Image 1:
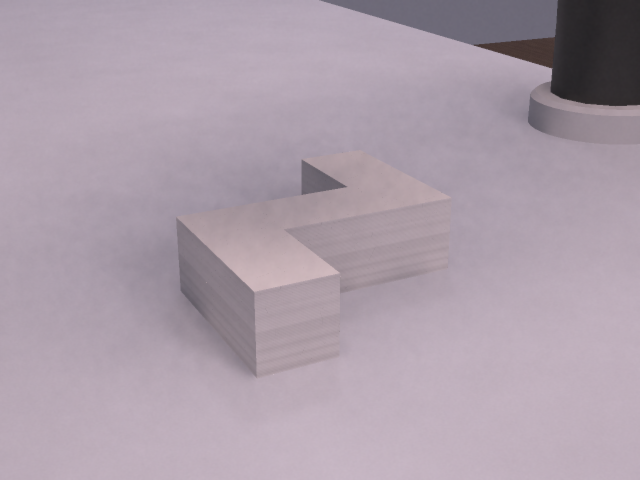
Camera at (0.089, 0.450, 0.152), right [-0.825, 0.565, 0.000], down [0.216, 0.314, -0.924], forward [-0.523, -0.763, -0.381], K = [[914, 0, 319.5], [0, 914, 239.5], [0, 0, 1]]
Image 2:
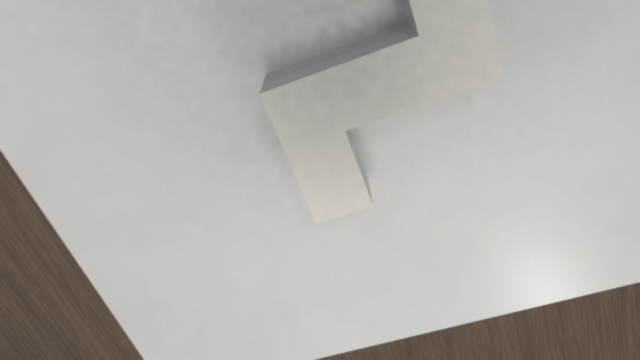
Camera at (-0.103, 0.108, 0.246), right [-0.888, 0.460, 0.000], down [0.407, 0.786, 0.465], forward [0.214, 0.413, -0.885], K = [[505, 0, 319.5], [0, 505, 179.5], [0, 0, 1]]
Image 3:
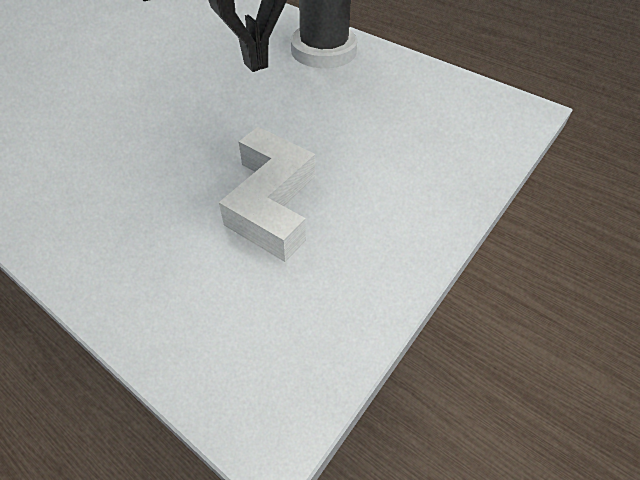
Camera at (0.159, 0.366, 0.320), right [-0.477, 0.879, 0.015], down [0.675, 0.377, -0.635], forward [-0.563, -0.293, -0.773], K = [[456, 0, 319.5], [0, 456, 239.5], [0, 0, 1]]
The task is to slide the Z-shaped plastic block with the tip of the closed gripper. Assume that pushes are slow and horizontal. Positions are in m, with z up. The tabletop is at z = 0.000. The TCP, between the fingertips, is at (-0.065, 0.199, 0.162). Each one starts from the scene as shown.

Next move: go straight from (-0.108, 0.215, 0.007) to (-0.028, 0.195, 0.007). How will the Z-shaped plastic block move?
It slides, and turns clockwise by about 30° (seen from above).

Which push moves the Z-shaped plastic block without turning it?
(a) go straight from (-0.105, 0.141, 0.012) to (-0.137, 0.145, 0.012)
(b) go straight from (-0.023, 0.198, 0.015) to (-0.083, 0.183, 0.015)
(b)

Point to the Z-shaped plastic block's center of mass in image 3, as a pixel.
(270, 188)

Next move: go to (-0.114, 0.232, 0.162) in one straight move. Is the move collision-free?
Yes

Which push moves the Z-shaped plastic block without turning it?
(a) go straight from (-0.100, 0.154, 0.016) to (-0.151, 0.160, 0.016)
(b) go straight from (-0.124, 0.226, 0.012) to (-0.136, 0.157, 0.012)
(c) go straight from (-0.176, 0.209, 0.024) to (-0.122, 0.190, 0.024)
(c)

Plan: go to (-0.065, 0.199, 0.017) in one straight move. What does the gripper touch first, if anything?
The Z-shaped plastic block

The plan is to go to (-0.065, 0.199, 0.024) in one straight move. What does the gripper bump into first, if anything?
The Z-shaped plastic block

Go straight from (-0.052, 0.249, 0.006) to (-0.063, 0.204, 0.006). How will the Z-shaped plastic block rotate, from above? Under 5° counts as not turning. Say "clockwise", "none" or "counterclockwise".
clockwise

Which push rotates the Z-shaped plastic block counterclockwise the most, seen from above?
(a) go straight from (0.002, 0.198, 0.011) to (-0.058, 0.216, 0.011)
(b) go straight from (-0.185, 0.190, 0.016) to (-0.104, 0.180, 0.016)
(a)

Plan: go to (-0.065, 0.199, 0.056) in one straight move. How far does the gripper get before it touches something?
All the way

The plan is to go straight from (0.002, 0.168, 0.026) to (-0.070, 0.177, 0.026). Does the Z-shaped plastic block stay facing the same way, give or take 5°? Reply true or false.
true

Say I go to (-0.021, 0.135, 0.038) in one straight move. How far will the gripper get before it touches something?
All the way

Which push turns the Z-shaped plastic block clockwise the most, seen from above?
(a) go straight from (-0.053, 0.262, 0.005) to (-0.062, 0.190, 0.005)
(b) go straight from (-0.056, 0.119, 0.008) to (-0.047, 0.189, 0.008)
(a)
